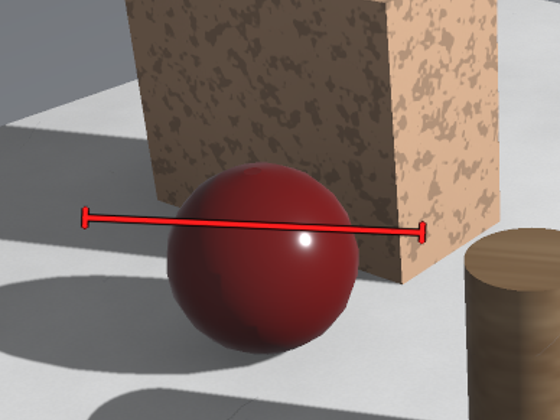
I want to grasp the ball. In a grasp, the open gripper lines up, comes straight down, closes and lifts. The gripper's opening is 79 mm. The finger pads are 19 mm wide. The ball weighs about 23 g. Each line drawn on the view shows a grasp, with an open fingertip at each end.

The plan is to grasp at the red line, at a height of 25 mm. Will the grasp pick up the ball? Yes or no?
Yes
